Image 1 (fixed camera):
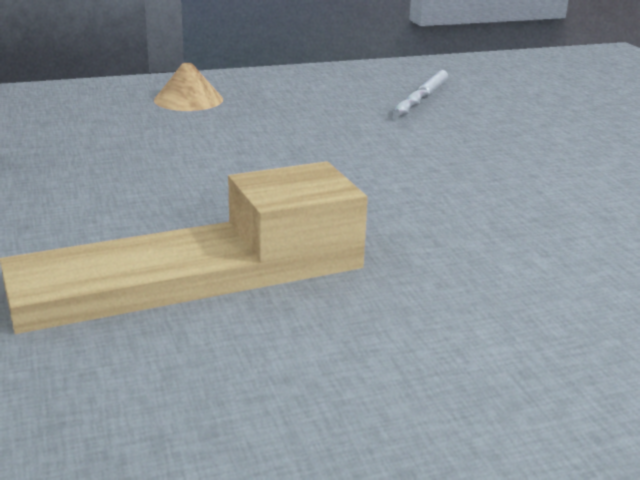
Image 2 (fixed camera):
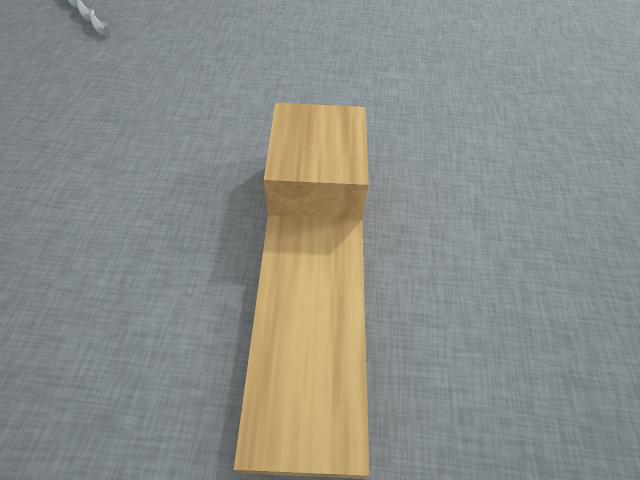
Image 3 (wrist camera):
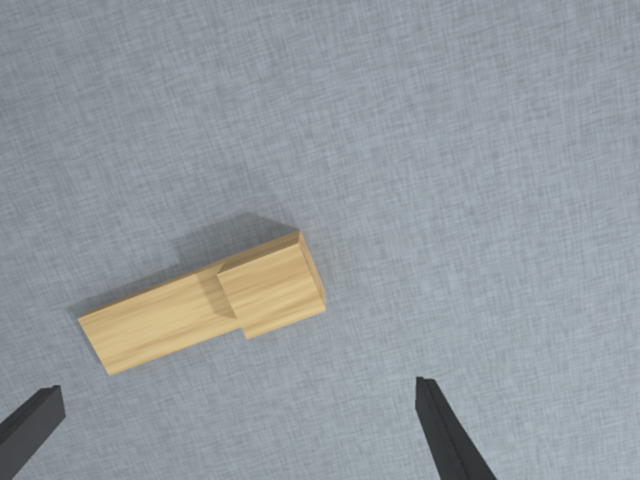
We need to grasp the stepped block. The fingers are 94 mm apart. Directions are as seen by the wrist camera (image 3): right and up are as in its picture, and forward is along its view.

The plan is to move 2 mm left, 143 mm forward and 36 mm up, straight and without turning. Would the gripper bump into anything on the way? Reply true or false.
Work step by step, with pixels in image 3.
Path of the gripper's tip: [240, 396] to [280, 250]
Height above the table: 181 mm to 34 mm
Nothing is in the way.
Answer: false

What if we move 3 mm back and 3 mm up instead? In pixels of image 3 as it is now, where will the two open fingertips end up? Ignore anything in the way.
[59, 392] and [418, 383]

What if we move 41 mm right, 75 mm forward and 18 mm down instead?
[256, 380] and [472, 375]

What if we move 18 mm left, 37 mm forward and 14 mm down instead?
[73, 402] and [341, 396]

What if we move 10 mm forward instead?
[84, 387] and [407, 380]

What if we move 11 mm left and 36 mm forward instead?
[92, 363] and [361, 356]
